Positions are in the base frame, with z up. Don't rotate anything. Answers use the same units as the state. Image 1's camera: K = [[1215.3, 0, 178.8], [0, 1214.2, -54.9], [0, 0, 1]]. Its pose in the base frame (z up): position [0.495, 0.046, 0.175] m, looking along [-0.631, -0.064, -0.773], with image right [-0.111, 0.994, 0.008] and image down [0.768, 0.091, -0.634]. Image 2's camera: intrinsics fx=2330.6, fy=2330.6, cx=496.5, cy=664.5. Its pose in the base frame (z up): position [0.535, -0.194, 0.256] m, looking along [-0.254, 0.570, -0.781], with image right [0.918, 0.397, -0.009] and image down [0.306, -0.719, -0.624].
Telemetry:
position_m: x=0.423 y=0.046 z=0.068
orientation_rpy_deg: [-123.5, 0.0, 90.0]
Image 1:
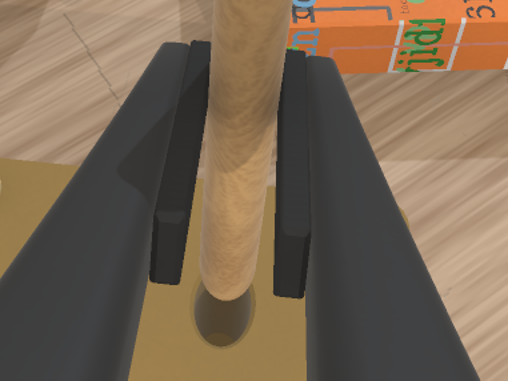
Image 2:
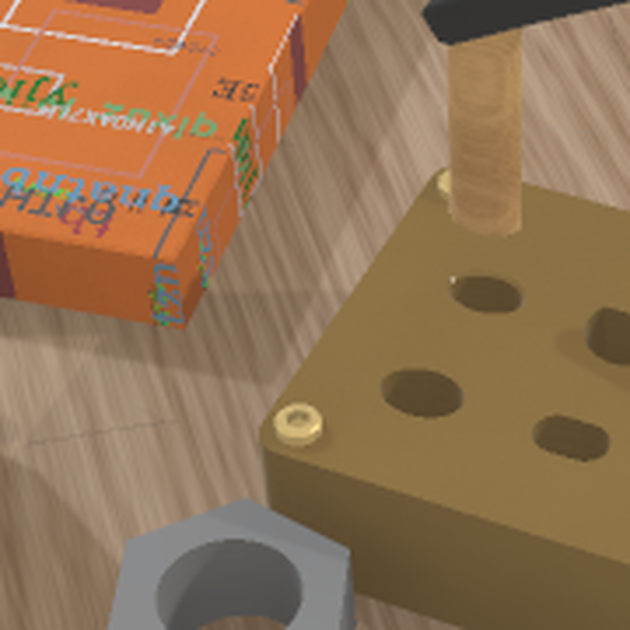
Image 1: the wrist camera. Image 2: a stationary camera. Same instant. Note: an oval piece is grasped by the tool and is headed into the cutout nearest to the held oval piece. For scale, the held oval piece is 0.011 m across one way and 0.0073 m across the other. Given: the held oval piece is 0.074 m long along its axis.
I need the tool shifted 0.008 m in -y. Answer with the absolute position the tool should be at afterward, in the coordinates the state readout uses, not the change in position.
x=0.423 y=0.038 z=0.068
